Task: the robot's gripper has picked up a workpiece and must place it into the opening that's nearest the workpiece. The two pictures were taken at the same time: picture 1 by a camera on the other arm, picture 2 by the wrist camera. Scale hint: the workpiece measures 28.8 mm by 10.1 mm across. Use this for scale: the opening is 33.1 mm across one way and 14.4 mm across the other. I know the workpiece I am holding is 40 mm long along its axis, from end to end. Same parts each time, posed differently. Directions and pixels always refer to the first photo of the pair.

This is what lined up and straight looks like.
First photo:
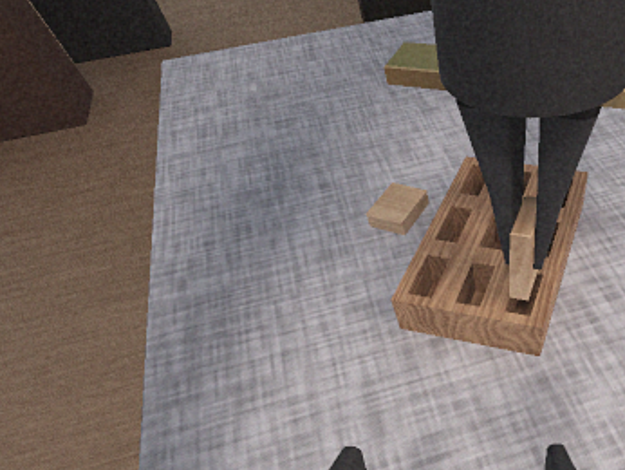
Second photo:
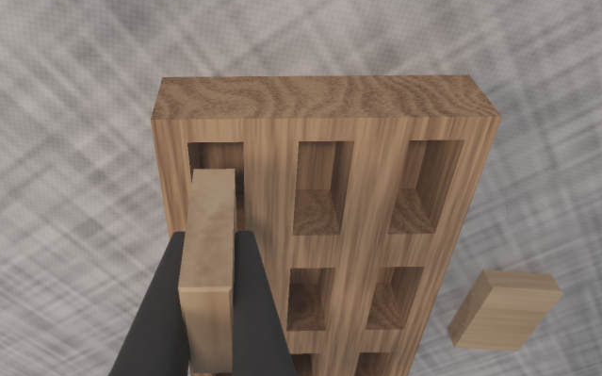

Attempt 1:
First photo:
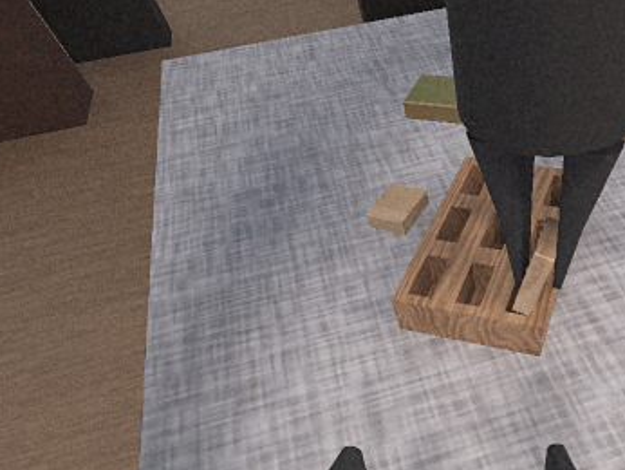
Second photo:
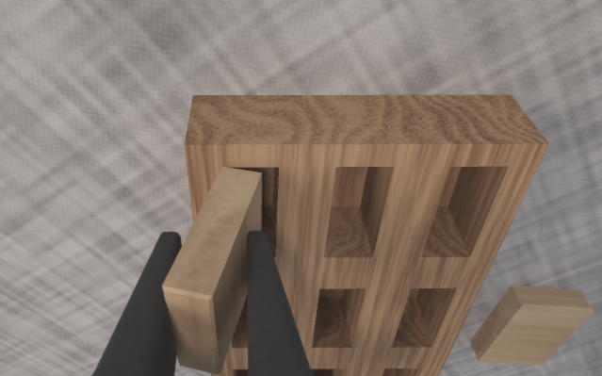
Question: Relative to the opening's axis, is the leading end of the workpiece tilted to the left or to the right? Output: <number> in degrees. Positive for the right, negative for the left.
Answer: -14.8
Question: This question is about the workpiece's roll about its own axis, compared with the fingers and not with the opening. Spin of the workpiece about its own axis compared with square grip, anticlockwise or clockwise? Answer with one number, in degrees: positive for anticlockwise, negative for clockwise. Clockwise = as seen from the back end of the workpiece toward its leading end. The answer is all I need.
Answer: 0.2
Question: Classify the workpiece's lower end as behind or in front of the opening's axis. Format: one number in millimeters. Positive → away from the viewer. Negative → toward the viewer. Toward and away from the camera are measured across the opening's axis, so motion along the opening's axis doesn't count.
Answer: -3.6
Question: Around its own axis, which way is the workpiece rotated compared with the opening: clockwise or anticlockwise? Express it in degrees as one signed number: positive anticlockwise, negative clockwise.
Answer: 0.0
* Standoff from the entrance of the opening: 1.5 mm

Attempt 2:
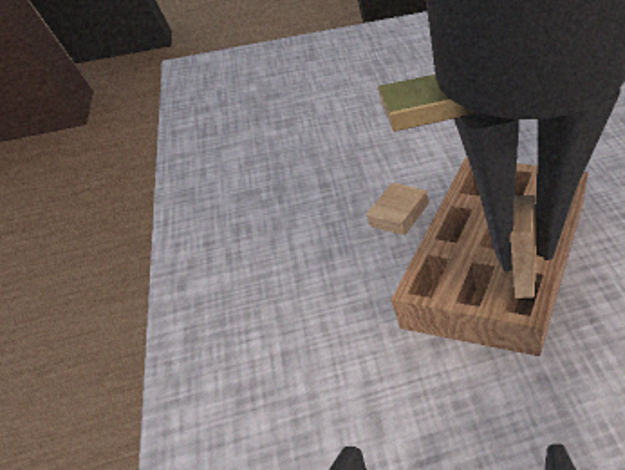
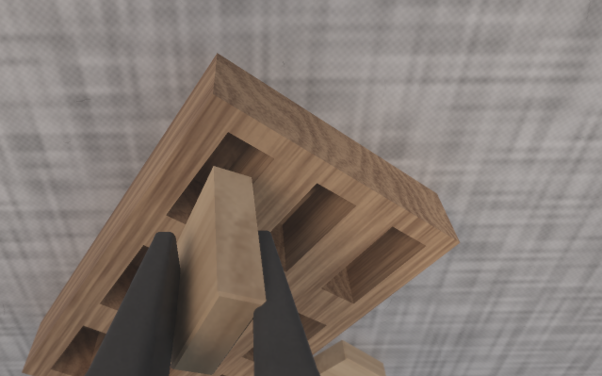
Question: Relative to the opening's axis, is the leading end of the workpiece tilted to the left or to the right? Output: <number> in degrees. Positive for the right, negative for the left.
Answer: 4.3
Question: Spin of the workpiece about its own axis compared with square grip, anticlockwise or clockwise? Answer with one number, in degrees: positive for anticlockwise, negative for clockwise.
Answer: -24.1
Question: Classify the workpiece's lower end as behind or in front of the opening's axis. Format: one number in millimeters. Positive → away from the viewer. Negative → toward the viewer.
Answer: 2.3
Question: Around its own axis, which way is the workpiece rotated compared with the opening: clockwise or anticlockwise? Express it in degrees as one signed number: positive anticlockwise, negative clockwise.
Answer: 10.5
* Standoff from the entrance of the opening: 7.1 mm
